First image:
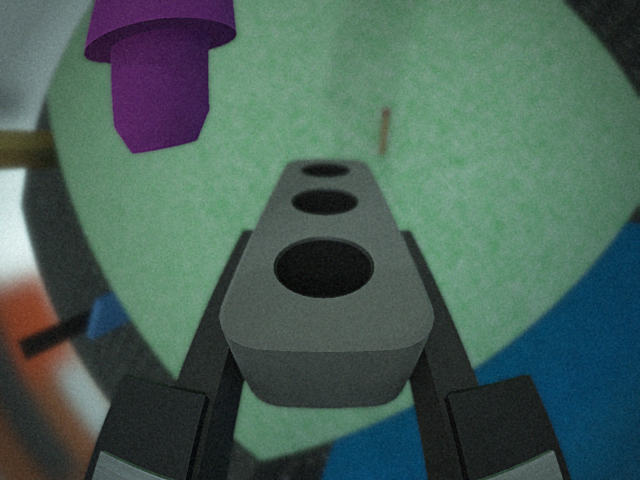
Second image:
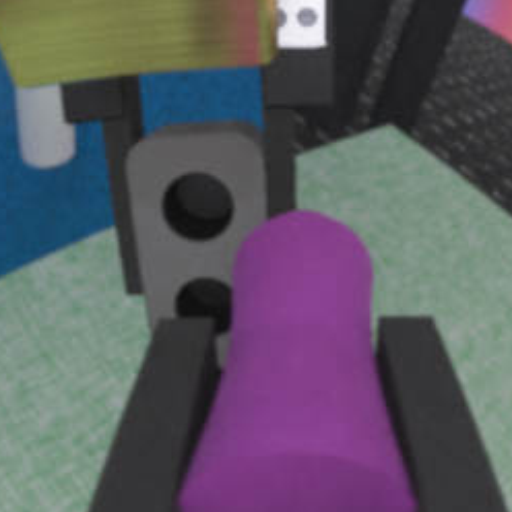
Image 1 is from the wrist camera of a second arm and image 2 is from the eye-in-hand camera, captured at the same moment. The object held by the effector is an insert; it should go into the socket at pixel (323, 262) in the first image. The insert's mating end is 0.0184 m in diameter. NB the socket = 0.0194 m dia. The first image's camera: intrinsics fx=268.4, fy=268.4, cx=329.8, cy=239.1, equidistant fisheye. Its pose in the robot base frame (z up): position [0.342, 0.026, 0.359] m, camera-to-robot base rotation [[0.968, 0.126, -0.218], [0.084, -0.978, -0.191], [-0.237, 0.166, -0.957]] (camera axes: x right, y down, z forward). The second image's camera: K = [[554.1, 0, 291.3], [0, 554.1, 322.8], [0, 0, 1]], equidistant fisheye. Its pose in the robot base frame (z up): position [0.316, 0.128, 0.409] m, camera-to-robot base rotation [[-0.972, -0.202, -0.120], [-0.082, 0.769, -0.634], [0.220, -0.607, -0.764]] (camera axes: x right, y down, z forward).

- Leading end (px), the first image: [164, 145]
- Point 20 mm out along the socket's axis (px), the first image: [323, 166]
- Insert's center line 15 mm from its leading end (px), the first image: [159, 66]
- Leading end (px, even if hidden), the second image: [303, 238]
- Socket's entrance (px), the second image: [197, 208]
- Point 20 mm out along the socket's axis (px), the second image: [183, 232]
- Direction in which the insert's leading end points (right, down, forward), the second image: [0.03, -0.55, 0.84]
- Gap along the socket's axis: 2.6 cm
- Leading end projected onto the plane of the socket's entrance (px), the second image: [303, 205]
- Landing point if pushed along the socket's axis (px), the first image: [192, 260]

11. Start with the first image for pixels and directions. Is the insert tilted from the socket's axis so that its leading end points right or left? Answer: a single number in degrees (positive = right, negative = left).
-2

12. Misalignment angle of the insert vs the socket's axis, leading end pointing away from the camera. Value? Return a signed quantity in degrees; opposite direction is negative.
-3

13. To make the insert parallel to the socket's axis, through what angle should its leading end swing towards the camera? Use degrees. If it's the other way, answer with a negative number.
-3
